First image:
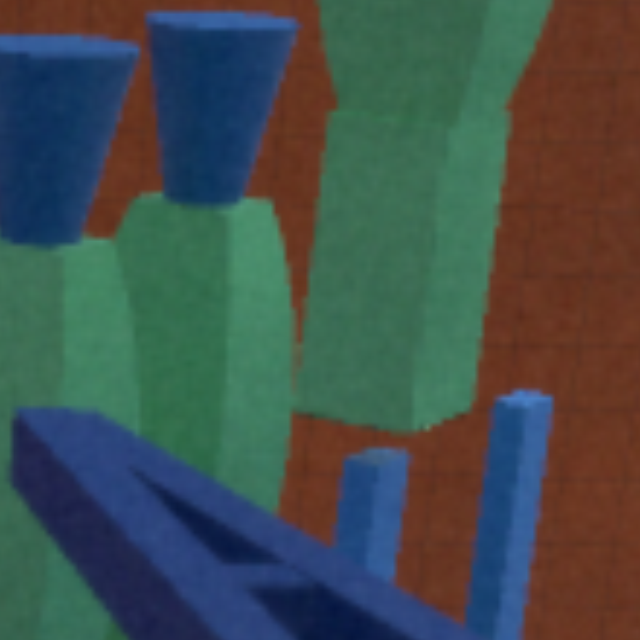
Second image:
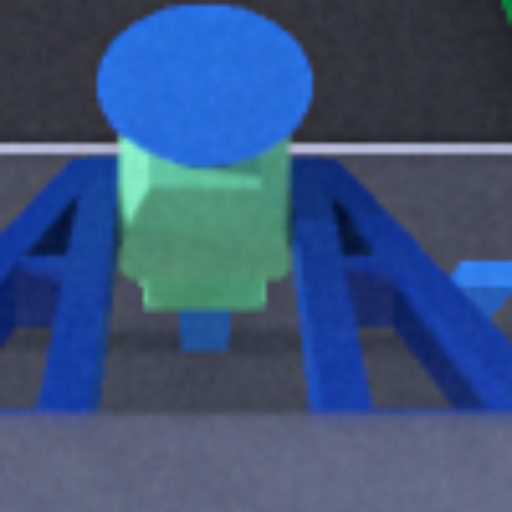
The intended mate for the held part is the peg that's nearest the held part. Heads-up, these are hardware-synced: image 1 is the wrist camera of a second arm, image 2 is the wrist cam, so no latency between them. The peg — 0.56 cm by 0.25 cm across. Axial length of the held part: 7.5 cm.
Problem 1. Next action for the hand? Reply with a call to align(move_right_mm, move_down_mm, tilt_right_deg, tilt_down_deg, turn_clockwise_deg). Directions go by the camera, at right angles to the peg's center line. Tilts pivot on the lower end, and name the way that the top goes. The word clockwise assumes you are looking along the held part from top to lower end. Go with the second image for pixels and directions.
align(0.0, 0.0, 0, 0, 0)

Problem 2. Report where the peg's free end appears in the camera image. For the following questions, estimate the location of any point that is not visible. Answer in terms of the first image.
[377, 455]

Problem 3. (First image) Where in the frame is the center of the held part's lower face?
[382, 413]

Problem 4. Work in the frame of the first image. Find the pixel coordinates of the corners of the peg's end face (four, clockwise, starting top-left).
[343, 458], [375, 446], [410, 452], [379, 465]

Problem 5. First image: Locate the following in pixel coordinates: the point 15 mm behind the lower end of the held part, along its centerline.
[409, 202]

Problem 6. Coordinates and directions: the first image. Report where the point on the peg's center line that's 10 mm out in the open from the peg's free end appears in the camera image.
[394, 316]

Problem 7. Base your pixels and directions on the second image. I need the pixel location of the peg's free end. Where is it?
[204, 273]

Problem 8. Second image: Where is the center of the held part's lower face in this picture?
[204, 268]

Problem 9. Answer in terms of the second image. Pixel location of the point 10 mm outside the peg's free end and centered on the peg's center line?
[204, 256]

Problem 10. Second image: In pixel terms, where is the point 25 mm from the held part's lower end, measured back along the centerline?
[204, 221]

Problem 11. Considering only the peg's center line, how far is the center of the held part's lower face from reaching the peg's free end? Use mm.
3.1 mm

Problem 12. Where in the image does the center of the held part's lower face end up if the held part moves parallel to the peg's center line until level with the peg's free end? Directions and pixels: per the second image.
[204, 273]

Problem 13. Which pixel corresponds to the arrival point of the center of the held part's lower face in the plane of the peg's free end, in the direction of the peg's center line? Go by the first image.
[377, 455]
